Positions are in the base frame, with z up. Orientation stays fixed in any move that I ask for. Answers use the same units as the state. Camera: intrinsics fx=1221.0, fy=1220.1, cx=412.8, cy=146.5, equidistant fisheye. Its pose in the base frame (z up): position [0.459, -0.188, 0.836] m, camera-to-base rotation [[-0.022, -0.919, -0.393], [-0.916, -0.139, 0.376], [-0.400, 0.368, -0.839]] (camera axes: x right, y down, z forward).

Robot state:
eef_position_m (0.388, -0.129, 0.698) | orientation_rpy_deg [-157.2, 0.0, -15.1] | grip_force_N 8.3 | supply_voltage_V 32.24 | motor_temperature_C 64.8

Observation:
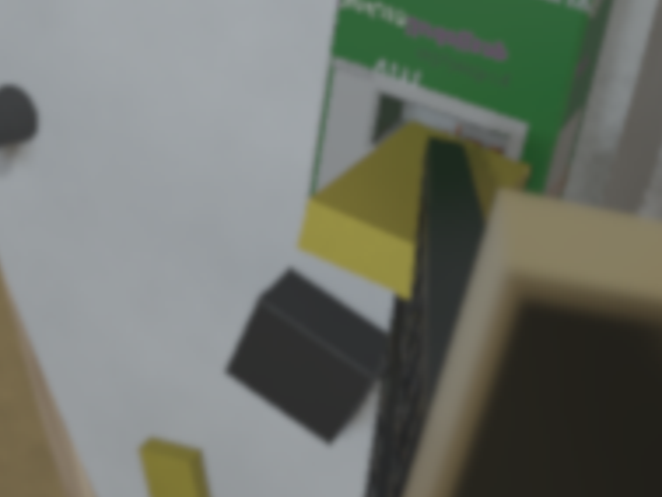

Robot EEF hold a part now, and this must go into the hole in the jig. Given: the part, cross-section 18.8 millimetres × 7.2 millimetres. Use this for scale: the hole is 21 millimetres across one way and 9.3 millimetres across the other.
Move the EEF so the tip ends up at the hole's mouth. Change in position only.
(0.001, 0.006, -0.004)
